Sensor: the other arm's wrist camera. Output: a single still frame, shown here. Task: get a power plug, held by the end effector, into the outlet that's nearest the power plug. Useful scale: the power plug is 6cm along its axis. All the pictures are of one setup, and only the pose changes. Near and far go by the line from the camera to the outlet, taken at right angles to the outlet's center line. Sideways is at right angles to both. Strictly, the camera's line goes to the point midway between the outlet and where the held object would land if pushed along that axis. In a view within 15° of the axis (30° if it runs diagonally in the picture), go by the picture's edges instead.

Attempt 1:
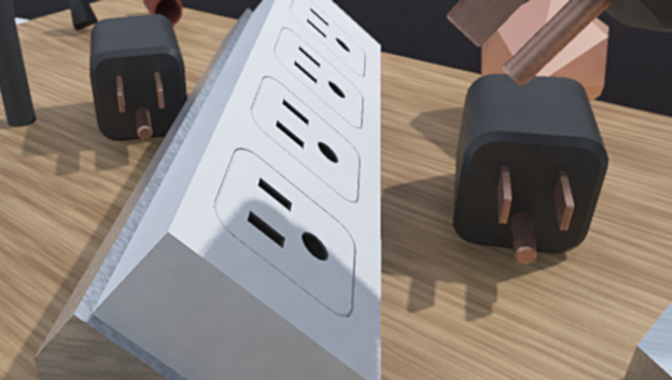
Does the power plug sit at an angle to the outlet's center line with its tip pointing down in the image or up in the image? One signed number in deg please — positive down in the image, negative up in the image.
+3.2
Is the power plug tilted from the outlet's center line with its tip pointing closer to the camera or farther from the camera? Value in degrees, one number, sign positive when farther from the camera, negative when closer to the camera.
-7.2
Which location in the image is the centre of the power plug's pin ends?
(484,53)
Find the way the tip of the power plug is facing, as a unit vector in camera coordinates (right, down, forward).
[-0.62, 0.66, 0.43]

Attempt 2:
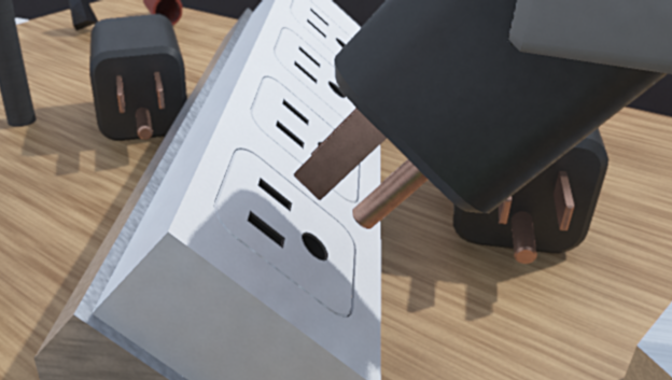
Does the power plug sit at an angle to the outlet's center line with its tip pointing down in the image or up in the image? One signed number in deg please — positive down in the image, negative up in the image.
+0.7
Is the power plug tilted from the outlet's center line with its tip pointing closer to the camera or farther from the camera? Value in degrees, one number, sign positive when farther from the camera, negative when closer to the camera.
-2.0
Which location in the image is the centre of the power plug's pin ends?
(335,196)
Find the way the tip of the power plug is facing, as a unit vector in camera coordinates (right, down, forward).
[-0.61, 0.60, 0.52]

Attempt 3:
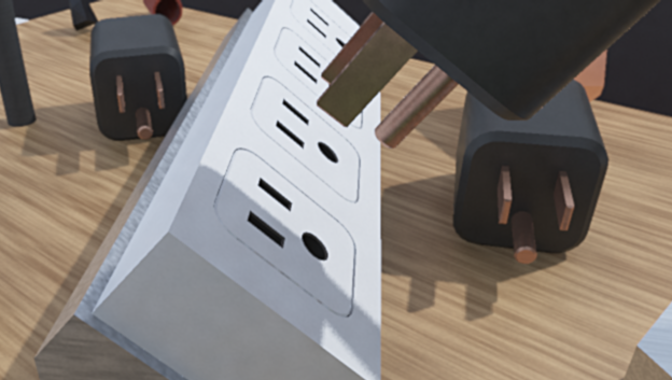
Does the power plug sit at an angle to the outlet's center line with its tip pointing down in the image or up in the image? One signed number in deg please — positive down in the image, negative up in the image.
+3.3
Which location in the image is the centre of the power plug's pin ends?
(355,119)
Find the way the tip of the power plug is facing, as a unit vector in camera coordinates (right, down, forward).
[-0.57, 0.62, 0.54]

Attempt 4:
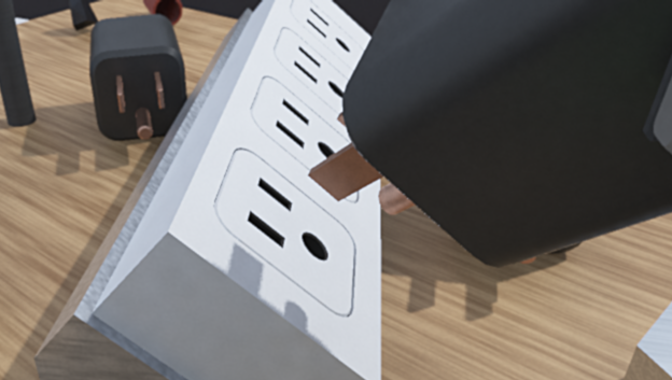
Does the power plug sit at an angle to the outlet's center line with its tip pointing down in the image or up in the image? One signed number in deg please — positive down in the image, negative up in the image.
-9.1
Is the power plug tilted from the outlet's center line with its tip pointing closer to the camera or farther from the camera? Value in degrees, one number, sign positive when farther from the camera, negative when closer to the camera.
+22.5
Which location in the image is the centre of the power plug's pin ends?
(361,178)
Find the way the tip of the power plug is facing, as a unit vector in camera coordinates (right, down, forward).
[-0.50, 0.28, 0.82]

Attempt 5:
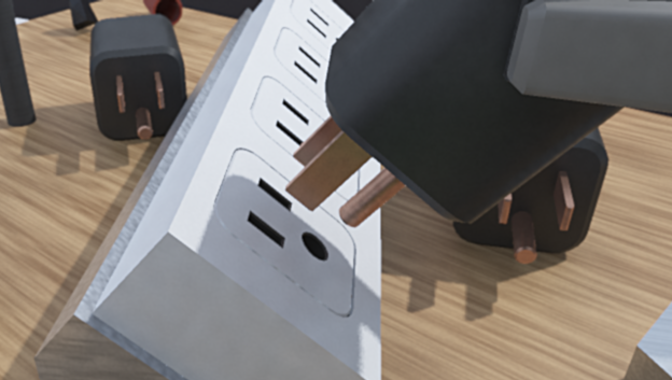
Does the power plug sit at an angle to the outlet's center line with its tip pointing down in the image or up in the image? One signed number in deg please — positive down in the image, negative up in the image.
0.0
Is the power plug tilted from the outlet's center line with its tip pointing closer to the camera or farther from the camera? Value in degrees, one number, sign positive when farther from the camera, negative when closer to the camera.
0.0
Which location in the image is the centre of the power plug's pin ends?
(322,199)
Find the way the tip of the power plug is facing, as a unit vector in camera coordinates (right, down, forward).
[-0.60, 0.58, 0.55]

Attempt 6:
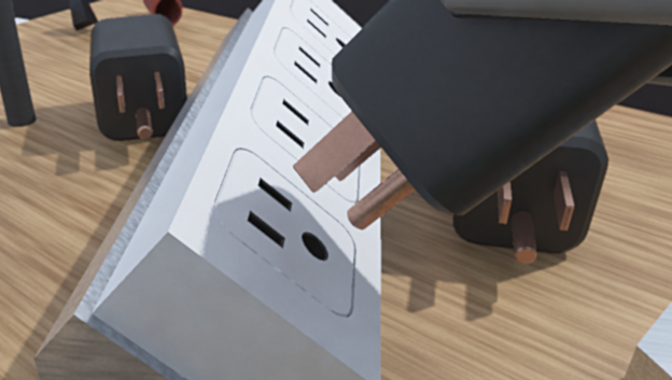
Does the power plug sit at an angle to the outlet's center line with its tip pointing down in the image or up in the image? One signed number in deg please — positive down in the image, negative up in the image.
-1.8
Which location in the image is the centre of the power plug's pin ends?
(334,196)
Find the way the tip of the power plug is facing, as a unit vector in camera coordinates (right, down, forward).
[-0.62, 0.55, 0.55]

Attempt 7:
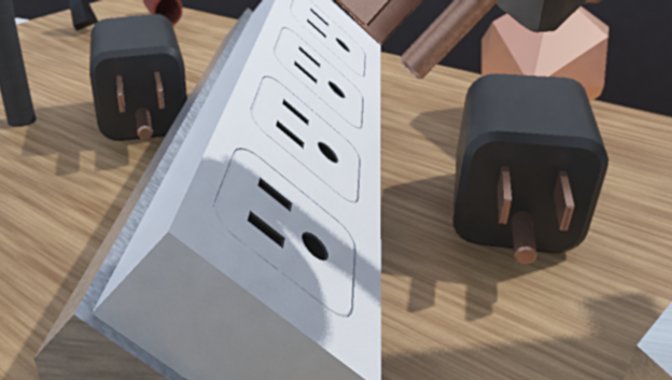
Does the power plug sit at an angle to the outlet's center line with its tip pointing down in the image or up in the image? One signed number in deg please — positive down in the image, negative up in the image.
+2.5
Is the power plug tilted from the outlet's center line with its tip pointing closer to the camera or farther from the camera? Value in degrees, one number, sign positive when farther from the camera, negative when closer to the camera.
-14.1
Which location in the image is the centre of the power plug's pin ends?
(381,45)
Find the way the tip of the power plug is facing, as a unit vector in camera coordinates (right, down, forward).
[-0.65, 0.69, 0.33]

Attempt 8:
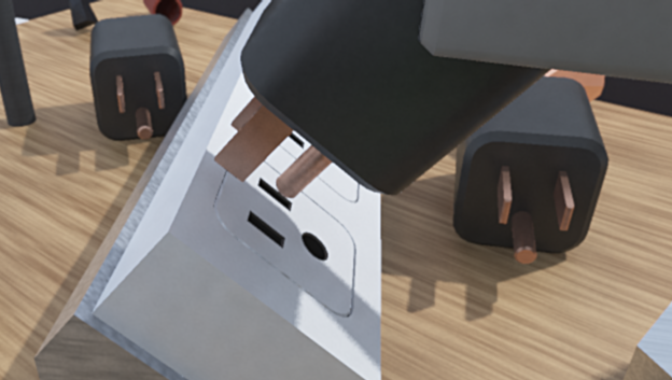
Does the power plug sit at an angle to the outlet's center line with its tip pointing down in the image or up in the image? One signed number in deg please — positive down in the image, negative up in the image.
-0.5
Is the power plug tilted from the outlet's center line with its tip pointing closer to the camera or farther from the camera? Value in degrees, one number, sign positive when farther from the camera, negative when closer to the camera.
+4.0
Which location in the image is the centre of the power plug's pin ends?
(258,169)
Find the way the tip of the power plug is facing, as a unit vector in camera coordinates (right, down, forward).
[-0.58, 0.55, 0.60]
